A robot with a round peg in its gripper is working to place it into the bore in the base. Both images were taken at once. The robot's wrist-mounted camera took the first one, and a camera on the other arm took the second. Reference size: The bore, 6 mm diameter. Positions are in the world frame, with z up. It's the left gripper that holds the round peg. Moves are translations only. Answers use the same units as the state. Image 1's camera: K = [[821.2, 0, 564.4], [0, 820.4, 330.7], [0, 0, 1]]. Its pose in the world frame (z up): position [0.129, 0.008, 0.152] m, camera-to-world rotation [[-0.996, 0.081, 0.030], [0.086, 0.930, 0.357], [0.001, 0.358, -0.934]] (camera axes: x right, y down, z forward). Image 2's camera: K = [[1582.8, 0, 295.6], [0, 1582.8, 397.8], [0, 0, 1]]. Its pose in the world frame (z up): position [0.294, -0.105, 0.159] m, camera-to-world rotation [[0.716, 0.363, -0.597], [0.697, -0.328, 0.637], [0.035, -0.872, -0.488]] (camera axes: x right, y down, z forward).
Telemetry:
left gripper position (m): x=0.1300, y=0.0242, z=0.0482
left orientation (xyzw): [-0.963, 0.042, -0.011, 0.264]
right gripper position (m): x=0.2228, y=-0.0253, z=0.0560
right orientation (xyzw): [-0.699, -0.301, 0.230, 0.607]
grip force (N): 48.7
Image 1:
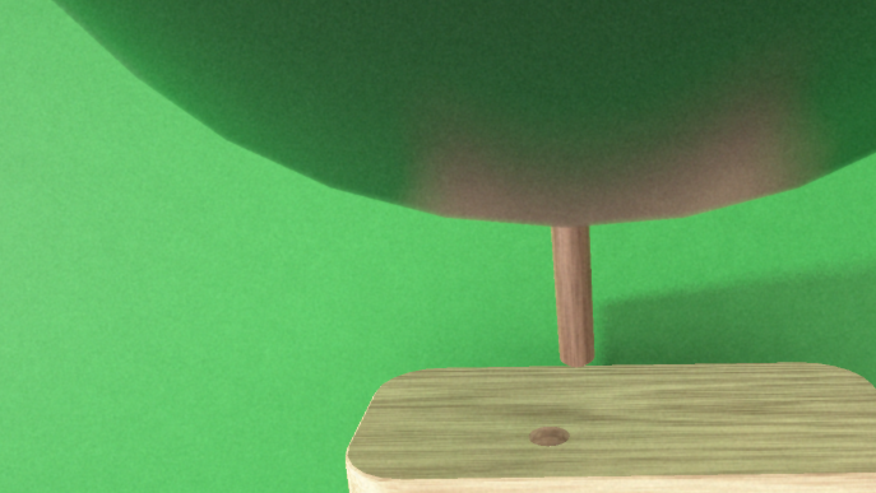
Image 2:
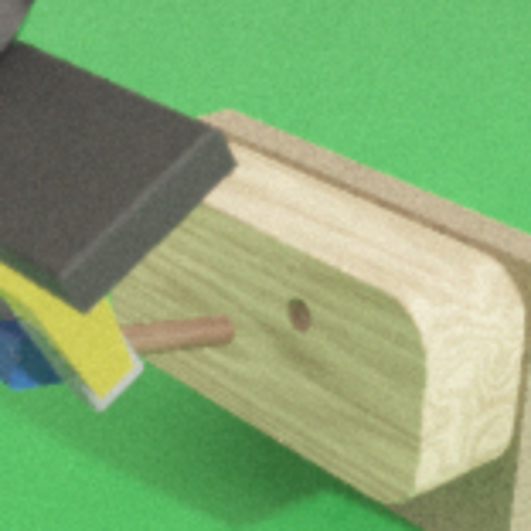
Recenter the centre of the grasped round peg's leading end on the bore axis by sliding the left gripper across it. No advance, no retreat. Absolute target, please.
x=0.1343, y=0.0239, z=0.0489
